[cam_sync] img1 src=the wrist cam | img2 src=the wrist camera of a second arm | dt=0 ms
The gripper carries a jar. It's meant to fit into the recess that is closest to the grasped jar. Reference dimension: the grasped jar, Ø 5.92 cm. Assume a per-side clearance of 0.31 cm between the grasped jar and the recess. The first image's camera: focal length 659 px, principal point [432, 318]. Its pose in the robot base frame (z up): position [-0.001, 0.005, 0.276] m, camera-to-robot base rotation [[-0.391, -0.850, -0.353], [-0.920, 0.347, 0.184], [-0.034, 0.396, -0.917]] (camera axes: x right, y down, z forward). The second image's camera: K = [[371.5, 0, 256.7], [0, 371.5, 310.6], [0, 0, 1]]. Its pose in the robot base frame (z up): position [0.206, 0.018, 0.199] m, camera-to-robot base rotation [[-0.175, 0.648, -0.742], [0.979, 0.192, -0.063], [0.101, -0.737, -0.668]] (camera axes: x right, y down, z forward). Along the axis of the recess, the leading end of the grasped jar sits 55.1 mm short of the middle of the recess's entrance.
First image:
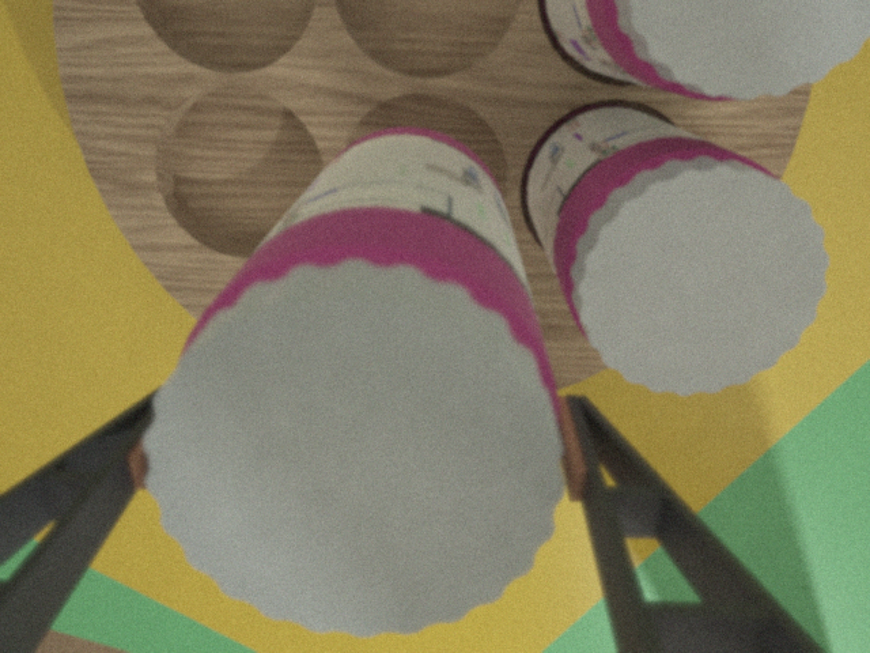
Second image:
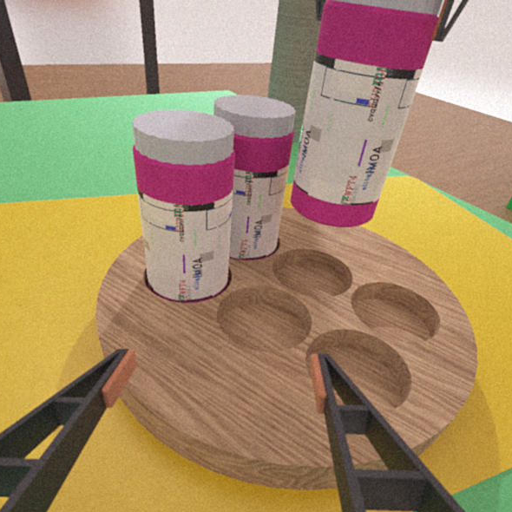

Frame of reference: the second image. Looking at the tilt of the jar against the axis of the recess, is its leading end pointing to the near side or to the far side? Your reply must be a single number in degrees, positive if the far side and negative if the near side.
-1.1
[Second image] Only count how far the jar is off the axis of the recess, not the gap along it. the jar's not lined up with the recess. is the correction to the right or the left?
to the left
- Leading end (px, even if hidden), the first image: [408, 226]
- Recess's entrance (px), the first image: [422, 183]
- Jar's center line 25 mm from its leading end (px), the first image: [403, 252]
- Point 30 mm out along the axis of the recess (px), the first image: [418, 201]
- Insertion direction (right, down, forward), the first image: [0.03, -0.40, 0.92]
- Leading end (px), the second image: [331, 208]
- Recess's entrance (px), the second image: [312, 271]
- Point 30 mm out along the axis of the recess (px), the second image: [320, 239]
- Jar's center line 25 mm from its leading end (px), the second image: [340, 173]
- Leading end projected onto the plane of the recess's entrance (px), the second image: [315, 271]
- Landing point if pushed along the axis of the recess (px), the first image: [418, 187]
